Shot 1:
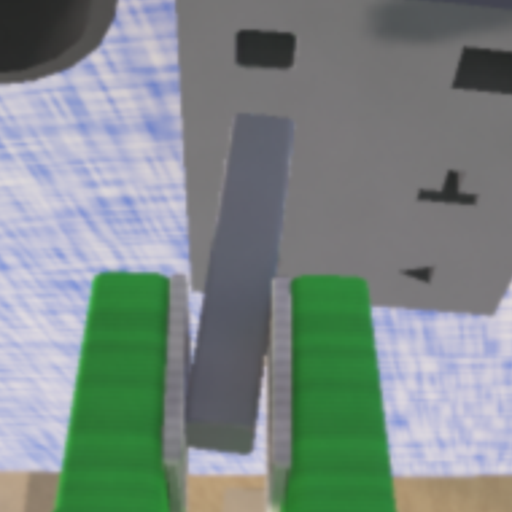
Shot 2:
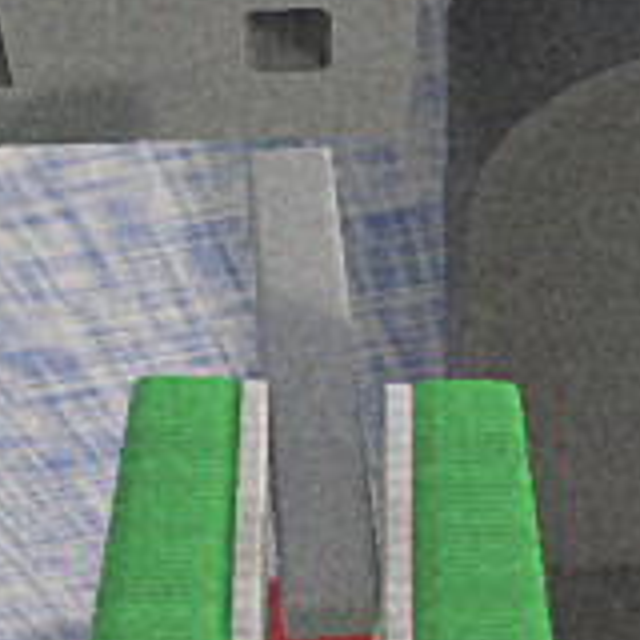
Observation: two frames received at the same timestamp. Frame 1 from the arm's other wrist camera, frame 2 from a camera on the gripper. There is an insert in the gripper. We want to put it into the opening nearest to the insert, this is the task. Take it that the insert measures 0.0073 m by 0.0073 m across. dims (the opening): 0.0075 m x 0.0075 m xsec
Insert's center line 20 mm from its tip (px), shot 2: [308, 384]
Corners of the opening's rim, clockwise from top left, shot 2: [242, 12], [330, 9], [329, 72], [245, 74]
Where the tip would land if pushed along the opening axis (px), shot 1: [270, 45]

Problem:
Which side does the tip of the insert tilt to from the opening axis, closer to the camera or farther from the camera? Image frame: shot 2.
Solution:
Closer

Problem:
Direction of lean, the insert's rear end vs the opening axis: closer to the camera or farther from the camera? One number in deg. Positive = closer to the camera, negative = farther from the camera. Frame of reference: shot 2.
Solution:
-5.1
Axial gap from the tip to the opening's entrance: 13 mm
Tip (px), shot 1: [263, 133]
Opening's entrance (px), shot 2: [287, 43]

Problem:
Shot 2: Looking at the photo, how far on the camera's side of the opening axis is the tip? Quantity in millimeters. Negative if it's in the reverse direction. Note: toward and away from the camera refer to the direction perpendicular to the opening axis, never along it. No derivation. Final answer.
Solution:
-1
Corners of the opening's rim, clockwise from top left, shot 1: [236, 29], [297, 34], [294, 70], [235, 66]

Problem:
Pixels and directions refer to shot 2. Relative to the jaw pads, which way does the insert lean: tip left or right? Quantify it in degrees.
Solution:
6.4° left
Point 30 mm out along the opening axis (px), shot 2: [301, 330]
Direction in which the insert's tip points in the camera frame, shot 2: [-0.10, -0.91, 0.39]
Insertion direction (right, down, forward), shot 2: [-0.05, -0.88, 0.47]
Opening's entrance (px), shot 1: [265, 50]

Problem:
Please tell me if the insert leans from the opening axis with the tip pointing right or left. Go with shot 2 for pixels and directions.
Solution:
Left
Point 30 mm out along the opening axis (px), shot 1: [247, 261]
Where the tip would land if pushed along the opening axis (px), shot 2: [281, 51]

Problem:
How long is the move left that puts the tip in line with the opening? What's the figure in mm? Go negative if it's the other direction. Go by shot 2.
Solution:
-1
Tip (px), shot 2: [286, 171]
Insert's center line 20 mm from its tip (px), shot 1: [242, 275]

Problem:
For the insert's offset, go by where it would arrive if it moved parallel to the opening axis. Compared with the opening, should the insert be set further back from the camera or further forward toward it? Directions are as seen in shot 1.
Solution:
Further back

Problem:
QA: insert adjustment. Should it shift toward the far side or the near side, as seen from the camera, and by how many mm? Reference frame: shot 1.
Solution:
Far side, 1 mm

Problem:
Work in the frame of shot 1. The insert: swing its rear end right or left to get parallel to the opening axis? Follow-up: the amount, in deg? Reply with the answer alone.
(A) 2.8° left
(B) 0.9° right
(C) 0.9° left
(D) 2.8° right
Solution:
D

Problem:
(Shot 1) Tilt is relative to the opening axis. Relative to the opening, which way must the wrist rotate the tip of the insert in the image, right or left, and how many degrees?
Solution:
Left, 2.8 degrees
